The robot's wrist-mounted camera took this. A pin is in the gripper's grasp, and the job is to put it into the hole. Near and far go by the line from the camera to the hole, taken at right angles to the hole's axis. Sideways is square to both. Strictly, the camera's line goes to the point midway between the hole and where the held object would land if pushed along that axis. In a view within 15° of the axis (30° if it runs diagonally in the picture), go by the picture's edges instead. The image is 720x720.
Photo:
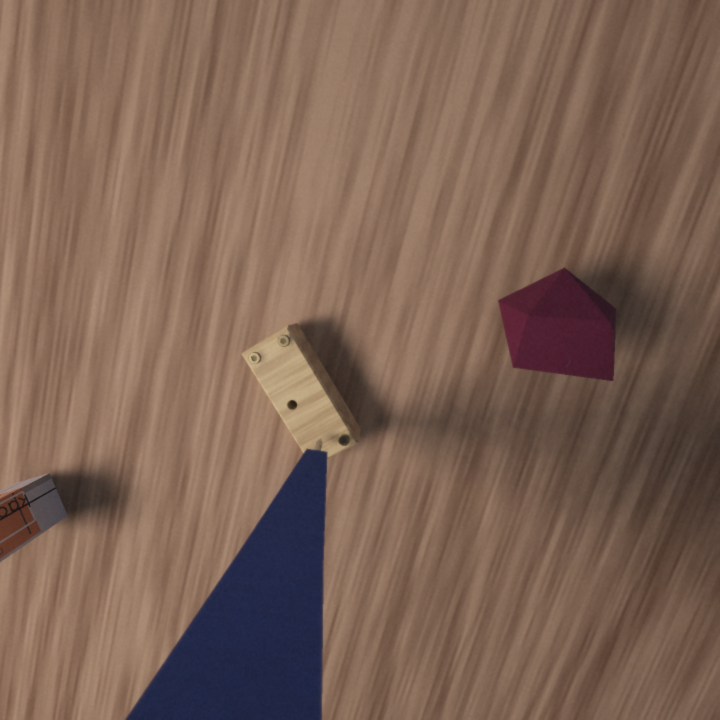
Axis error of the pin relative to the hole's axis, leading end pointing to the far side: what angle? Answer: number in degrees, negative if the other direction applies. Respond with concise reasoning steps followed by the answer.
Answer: If it were straight, the pin would be seen about 22° from end-on
It's seen about 33° from end-on
Its rear end leans 33 - 22 = 11° to the far side, so its leading end points to the near side
=> -11
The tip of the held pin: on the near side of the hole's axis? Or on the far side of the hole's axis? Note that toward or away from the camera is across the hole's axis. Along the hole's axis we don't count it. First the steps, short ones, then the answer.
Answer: Leading end at x=320, y=438, hole at x=292, y=404
Gap along the axis ≈ 1.6 mm
Pushed straight in, it lands at x=321, y=437
Its miss has a component of 13.1 px to the far side
Scale that way ≈ 1.87 px/mm
Offset = 13.1 / 1.87 = 7.0 mm
=> Far side
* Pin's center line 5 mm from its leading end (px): x=319, y=443
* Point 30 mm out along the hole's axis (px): x=277, y=423
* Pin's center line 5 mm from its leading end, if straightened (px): x=319, y=441
